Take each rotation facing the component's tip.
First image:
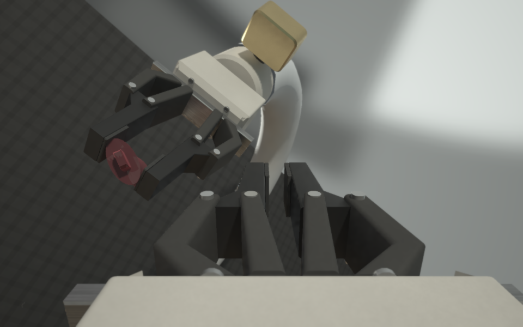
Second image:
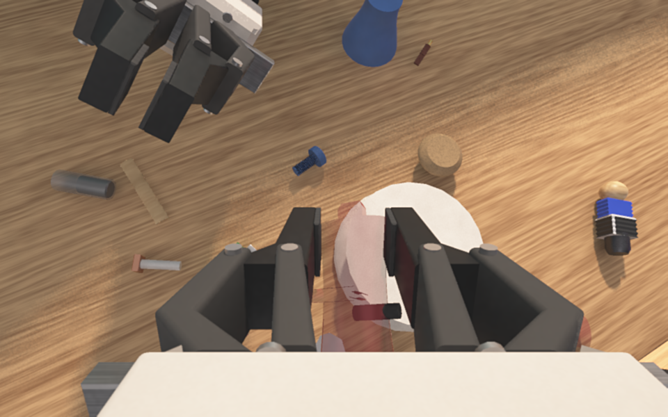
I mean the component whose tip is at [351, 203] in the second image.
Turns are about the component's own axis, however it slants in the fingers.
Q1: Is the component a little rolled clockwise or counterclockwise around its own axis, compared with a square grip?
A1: Clockwise
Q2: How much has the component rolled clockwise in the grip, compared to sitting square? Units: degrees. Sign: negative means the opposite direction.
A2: 25
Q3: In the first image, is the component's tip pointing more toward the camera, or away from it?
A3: Toward
